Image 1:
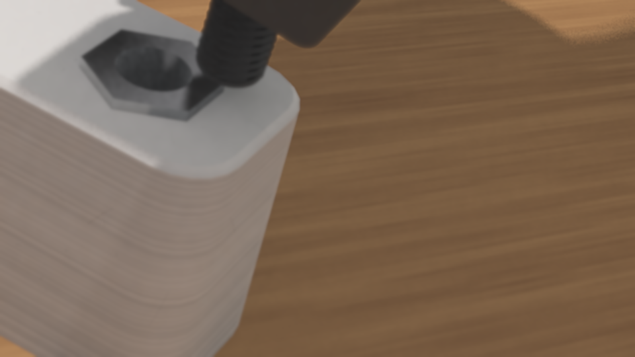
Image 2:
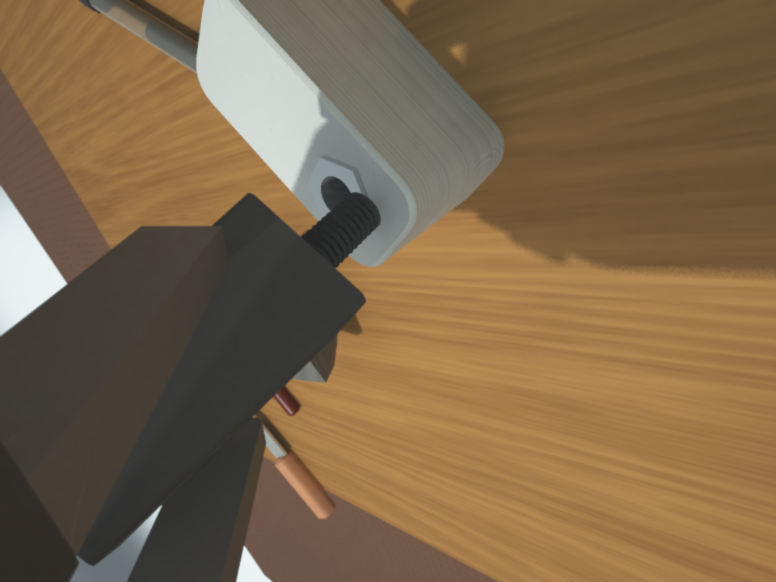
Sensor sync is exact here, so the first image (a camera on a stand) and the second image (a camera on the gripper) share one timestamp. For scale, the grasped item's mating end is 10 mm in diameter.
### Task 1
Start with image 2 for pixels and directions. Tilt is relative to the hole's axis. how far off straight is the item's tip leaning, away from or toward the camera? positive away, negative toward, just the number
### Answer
-6.5°
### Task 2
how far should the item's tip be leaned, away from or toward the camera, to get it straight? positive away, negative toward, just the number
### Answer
+6.5°
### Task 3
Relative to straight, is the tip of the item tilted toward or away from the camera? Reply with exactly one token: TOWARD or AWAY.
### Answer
TOWARD
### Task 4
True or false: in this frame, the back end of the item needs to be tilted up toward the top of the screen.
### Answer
True
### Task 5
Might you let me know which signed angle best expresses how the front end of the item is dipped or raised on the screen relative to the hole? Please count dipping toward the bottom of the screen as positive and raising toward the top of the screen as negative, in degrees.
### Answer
-9.3°
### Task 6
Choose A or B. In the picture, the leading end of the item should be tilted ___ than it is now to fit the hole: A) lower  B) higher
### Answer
A
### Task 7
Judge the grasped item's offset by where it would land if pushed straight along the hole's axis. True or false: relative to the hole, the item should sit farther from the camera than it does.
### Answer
True
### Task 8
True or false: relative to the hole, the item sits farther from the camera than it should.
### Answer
False
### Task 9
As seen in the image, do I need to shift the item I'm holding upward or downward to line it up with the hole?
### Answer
upward
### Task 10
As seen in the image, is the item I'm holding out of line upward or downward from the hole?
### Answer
downward
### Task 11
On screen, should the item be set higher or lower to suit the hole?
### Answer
higher
